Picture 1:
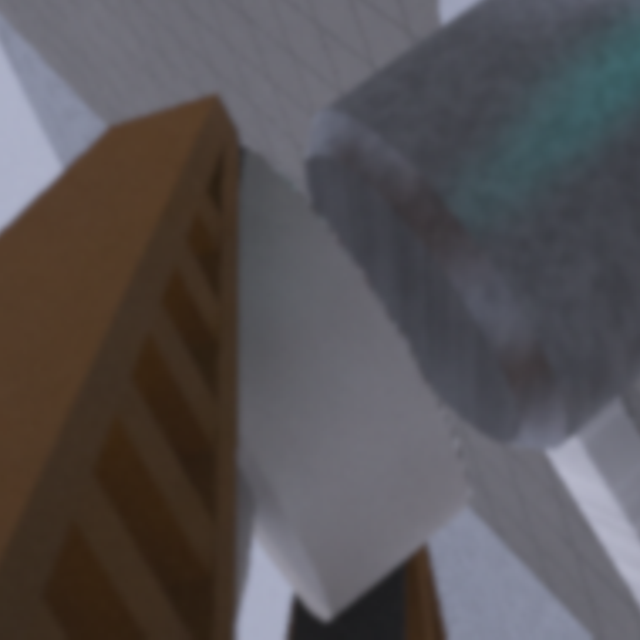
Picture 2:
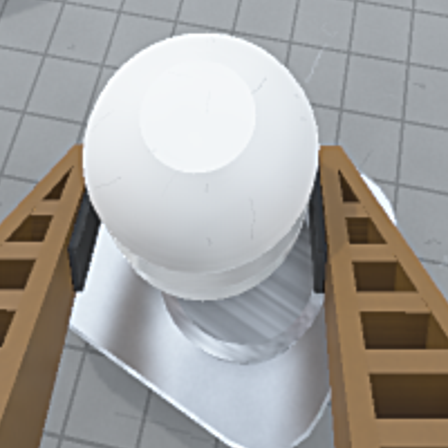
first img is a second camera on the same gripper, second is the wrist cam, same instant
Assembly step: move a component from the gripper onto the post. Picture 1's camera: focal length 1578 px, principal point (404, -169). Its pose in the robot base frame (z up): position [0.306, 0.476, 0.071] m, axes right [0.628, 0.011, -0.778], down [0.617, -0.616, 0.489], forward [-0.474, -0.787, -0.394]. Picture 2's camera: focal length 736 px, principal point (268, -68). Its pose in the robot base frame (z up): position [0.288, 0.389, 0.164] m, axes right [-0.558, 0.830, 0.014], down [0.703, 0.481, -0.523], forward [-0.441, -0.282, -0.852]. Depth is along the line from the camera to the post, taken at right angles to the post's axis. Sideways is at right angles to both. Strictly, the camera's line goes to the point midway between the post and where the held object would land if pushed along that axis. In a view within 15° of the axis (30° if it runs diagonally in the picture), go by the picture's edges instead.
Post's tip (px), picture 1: (406, 297)
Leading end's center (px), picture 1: (338, 320)
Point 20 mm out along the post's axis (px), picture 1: (140, 504)
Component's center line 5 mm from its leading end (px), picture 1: (278, 363)
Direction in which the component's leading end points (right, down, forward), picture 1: [0.80, -0.47, 0.38]
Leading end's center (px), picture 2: (208, 192)
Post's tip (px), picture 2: (244, 261)
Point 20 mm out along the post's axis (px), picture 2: (241, 238)
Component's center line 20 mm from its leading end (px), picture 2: (203, 154)
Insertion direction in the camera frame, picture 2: [-0.01, 0.52, 0.85]
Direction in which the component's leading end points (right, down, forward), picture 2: [-0.04, 0.54, 0.84]
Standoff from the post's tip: 2.1 mm
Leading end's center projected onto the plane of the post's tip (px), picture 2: (209, 195)
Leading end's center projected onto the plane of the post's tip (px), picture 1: (362, 301)

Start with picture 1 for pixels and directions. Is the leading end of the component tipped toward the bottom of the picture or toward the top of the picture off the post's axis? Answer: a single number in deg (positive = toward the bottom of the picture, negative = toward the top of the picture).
2

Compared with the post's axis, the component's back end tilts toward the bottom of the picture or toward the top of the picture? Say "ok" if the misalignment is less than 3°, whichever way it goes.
ok

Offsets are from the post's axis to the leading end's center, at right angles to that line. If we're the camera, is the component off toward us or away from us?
away from us

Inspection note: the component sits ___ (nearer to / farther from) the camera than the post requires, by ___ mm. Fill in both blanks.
Farther from, 10.8 mm

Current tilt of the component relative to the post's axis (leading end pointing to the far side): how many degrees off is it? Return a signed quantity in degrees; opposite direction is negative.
0

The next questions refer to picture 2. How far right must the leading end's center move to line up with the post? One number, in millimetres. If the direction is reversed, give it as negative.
5.6

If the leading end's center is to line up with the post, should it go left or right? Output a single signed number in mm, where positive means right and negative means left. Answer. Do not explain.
5.6
